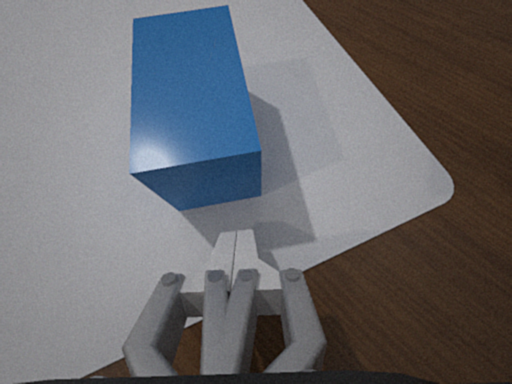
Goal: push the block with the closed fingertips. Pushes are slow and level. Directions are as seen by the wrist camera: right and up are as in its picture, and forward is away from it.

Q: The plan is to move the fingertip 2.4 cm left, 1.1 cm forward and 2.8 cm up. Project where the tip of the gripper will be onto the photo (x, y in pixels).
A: (193, 182)

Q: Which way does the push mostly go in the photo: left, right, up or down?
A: up

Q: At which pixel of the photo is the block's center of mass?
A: (202, 114)

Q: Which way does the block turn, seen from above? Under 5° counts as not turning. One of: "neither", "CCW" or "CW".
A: CW
